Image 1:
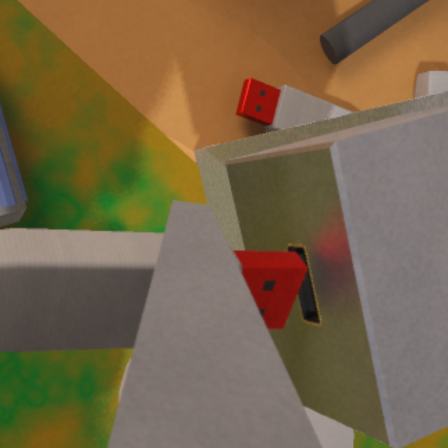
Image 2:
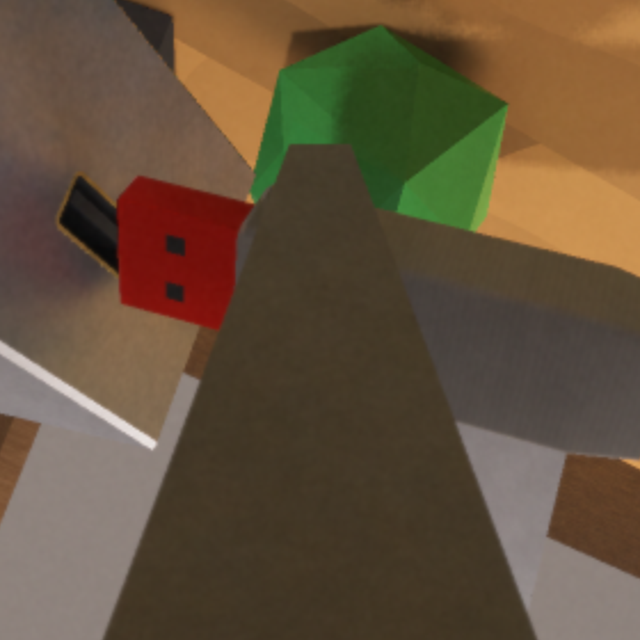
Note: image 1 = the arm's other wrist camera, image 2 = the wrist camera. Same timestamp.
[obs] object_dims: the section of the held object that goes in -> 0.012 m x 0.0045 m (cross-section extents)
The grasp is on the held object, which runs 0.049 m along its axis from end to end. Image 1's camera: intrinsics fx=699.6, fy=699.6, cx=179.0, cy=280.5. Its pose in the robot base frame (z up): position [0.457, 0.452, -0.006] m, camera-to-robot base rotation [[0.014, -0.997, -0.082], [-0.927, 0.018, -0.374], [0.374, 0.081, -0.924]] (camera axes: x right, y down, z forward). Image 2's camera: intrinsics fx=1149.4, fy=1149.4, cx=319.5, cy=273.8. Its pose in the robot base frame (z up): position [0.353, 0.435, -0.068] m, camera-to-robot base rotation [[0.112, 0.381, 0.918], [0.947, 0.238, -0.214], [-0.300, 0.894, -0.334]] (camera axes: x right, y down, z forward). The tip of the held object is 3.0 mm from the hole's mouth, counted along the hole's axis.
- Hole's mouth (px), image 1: [303, 284]
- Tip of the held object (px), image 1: [290, 290]
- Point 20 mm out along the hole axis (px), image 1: [191, 323]
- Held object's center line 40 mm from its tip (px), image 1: [31, 290]
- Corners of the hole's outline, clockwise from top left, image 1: [287, 246], [304, 247], [320, 324], [303, 320]
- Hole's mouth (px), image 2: [104, 230]
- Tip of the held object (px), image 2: [127, 240]
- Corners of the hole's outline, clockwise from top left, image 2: [78, 173], [146, 237], [128, 282], [57, 222]
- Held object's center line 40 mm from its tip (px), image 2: [558, 352]
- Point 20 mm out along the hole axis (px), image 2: [291, 255]
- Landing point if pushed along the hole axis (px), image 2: [101, 236]
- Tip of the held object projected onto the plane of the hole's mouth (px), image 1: [306, 285]
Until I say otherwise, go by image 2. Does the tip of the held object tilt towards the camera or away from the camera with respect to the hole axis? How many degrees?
Towards, 16°
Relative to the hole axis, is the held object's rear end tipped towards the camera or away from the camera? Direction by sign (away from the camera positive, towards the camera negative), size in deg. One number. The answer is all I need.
16
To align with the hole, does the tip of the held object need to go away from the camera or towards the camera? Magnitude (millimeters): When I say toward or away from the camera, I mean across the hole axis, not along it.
Away, 0.3 mm
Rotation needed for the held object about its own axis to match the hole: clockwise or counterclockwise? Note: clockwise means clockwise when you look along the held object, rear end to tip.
Counterclockwise
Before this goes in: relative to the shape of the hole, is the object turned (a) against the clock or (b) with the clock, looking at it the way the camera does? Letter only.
b
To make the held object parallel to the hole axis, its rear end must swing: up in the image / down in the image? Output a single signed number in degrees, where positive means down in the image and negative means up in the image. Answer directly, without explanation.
-6
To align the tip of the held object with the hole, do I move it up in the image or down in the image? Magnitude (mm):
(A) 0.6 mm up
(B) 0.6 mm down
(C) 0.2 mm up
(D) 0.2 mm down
A
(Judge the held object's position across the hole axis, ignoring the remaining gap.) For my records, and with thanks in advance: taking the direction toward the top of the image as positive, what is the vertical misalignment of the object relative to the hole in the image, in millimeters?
-0.6 mm
